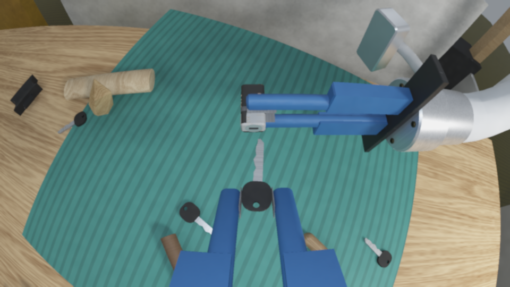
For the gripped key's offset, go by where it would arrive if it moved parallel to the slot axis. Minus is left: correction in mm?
-3.8 mm
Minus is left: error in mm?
3.8 mm
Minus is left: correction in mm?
-3.8 mm
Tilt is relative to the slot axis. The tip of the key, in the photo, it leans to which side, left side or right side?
right
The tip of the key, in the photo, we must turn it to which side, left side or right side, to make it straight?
left
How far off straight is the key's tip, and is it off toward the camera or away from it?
5°, away from the camera
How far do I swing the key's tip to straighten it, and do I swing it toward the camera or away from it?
5°, toward the camera
